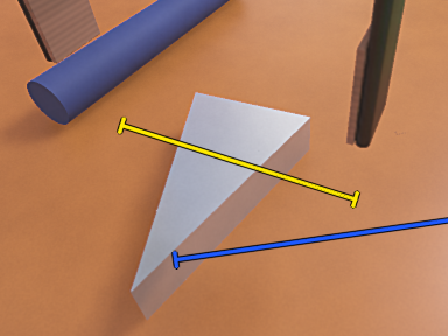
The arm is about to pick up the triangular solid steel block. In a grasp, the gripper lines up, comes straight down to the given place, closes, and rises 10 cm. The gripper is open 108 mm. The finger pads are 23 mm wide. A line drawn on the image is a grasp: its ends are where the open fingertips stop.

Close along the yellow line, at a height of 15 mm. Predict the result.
It's held firmly, and lifts cleanly.
